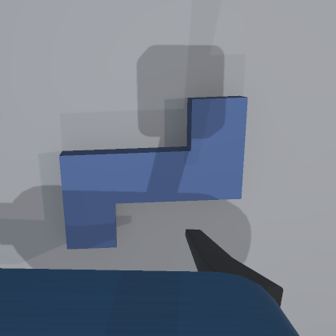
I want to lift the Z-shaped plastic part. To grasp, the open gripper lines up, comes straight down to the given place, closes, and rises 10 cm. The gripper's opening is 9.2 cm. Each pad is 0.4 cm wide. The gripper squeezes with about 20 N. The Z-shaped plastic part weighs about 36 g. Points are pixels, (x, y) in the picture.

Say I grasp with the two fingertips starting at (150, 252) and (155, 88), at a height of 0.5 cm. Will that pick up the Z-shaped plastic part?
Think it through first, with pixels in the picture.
Way in: clear.
The fingers overlap it by 0.5 cm from their tips.
Width at the pads: 2.6 cm
Once gripped, the pads press on it head-on.
Weight: about 36 g
Center of mass: (151, 174), 0.2 cm horizontally from the middle of where it's gripped
The pads can hold that.
Answer: Yes
